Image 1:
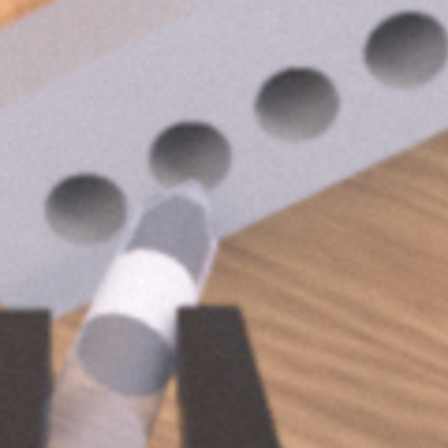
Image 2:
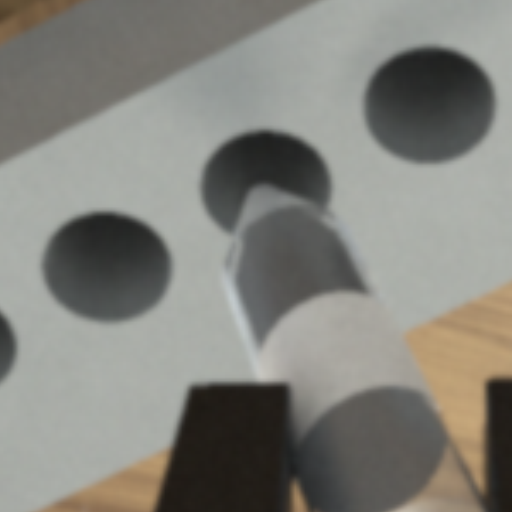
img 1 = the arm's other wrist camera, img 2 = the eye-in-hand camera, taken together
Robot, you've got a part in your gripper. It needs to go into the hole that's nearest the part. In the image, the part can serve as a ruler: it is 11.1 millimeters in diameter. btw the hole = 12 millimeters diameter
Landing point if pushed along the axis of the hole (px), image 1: (190, 170)
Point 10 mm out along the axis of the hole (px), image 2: (258, 254)
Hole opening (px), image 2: (266, 187)
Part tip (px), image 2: (261, 198)
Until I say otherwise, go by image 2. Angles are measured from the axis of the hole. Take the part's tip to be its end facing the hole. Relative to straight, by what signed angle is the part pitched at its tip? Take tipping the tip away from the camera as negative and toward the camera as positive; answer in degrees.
-2°
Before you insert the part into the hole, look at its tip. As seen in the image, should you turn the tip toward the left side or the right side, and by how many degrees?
The right side, 17 degrees
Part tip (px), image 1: (193, 188)
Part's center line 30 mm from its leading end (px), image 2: (358, 423)
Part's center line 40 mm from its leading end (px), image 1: (106, 399)
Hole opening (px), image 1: (190, 158)
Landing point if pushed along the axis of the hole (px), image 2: (264, 169)
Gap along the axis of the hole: 4.6 mm
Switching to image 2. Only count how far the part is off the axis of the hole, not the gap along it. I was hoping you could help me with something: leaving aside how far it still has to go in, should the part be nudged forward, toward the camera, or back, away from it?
back
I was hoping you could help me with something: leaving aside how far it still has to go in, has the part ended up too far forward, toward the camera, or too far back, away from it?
forward
